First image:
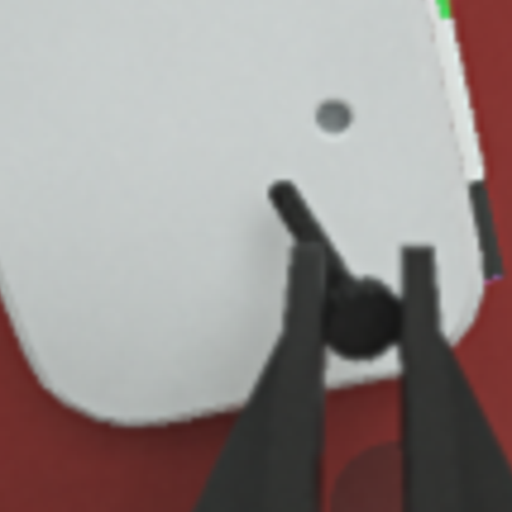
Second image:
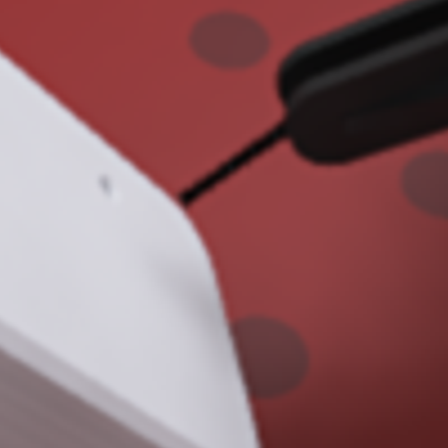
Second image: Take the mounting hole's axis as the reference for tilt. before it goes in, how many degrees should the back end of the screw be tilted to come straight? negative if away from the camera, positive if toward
+18.7°

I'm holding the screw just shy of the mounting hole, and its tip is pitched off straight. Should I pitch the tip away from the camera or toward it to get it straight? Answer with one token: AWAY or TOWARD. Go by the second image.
AWAY

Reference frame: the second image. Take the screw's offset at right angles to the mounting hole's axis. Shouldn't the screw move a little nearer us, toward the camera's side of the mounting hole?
No

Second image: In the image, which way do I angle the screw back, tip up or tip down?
Tip up

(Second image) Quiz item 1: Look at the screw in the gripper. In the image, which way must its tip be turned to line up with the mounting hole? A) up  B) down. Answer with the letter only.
A

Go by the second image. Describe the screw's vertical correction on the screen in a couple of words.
Move it up

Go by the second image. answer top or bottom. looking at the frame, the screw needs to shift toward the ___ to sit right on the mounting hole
top
